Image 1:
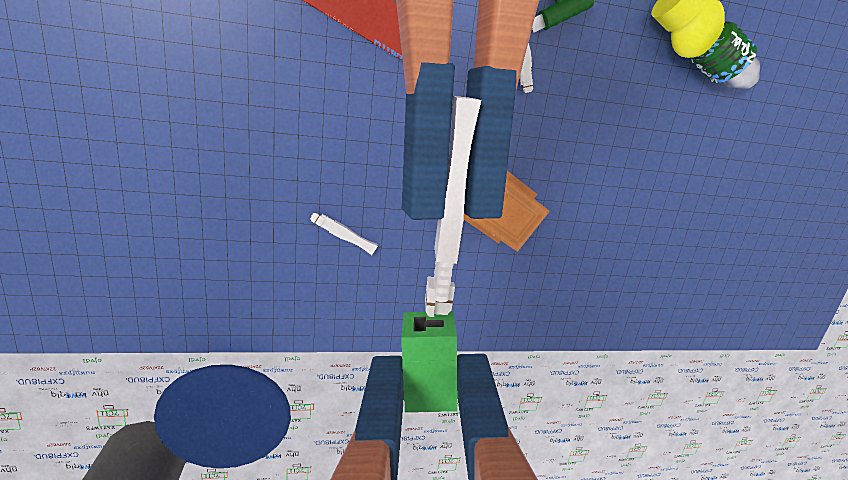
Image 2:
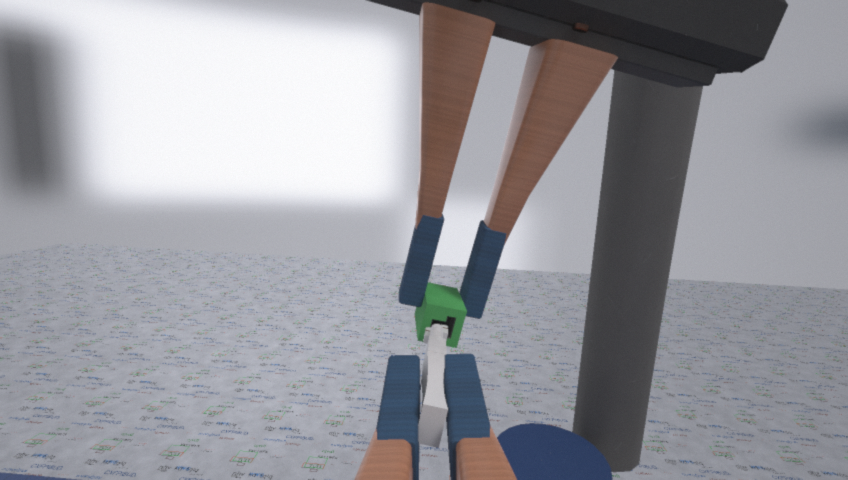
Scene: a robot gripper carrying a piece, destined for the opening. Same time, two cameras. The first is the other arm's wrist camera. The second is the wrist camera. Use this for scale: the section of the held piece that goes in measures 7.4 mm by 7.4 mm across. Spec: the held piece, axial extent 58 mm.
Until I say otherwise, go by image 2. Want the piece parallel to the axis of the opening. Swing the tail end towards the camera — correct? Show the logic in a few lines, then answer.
Tip at (435, 331)
50 mm back along its center line: (431, 405)
If it were straight, that would be at (455, 424)
The difference has a component of 21.9 px towards the camera
At about 3.56 px/mm, that's 21.9 / 3.56 = 6.2 mm
Its tail end leans asin(6.2 / 50) = 7° that way, so its tip points away from the camera
Answer: No

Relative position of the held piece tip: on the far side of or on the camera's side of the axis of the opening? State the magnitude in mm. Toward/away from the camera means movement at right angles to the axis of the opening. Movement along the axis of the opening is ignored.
0.0 mm

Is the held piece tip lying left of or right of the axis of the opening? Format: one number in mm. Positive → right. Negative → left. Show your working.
Tip at (435, 331), opening at (442, 326)
Gap along the axis ≈ 2.8 mm
Pushed straight in, it lands at (434, 327)
Its miss has a component of 7.8 px left
Scale that way ≈ 2.75 px/mm
Offset = 7.8 / 2.75 = 2.8 mm
Answer: -2.8

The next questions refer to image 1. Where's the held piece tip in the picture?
(437, 312)

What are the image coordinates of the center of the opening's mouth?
(428, 323)

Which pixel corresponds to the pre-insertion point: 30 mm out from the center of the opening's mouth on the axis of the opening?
(426, 221)

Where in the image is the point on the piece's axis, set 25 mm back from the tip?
(448, 230)

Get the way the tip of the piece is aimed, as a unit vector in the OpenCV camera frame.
[-0.11, 0.93, 0.36]

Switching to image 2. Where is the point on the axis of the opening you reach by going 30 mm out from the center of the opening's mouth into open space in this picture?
(453, 370)

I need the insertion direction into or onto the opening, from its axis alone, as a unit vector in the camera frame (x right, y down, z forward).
[-0.07, -0.24, 0.97]

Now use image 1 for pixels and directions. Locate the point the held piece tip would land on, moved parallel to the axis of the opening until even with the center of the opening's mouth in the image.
(437, 321)

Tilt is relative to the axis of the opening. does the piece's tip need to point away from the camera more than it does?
no

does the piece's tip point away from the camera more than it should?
yes

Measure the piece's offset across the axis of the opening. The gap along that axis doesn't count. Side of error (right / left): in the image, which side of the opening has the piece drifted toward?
Right

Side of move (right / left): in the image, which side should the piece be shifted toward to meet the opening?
Left
